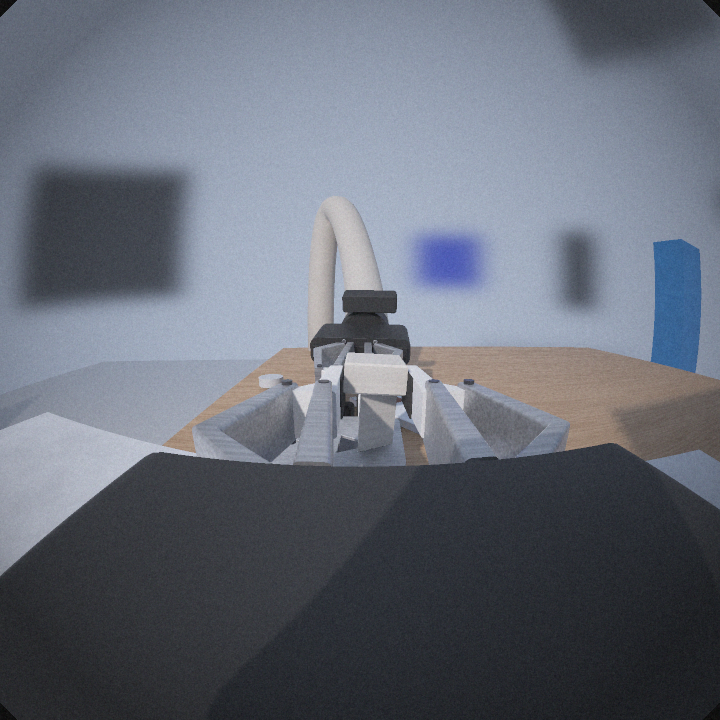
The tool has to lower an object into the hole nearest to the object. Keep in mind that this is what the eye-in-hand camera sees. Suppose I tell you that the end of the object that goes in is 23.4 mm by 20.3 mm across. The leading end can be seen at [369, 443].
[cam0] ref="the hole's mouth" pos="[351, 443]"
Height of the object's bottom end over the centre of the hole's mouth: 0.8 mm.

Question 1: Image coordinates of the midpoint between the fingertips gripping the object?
[373, 383]
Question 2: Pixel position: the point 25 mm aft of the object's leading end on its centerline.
[372, 403]
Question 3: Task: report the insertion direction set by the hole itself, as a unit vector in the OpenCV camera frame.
[0.00, 0.99, 0.17]
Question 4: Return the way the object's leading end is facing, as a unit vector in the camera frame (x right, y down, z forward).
[-0.05, 0.98, 0.19]
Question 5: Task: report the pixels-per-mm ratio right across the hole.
1.7
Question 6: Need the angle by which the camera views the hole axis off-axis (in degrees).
65
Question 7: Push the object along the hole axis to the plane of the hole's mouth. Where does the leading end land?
[369, 445]
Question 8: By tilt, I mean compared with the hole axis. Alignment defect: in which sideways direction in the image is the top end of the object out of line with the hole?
Right
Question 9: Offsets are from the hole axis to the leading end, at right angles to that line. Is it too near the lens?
Yes
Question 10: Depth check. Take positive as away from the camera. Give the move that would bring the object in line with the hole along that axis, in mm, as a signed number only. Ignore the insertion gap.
+2
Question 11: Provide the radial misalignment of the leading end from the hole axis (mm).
11
